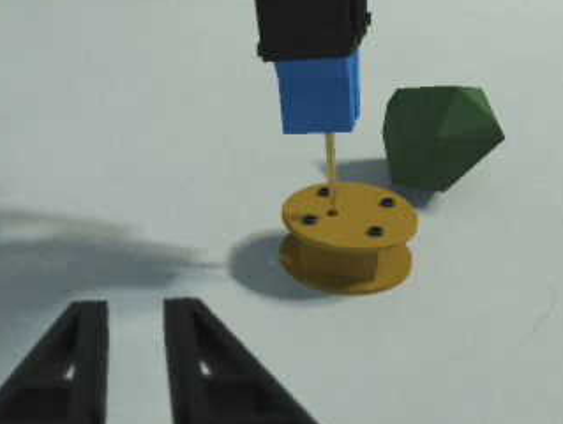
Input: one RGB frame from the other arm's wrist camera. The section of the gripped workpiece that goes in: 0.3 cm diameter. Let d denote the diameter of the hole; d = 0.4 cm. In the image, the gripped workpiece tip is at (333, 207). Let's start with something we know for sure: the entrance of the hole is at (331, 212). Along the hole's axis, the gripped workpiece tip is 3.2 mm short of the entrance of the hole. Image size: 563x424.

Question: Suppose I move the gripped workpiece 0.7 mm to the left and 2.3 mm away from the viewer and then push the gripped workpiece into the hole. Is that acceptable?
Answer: Not yet. Tilt the gripped workpiece's back end 8 deg to the right and 10 deg toward the viewer, pivoting on its bottom. Then make that move, and push it straight in.
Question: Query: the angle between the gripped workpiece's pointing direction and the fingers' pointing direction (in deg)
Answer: 0 deg
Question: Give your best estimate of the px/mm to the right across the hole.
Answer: 3.0
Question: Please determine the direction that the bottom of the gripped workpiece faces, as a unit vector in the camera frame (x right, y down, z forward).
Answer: [0.12, 0.92, 0.36]
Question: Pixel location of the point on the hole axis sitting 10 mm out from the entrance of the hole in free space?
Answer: (333, 186)
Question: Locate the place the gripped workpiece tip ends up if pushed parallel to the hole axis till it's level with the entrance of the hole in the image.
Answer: (332, 215)
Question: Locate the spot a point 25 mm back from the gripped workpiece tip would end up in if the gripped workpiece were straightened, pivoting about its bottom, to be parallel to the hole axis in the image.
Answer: (339, 140)
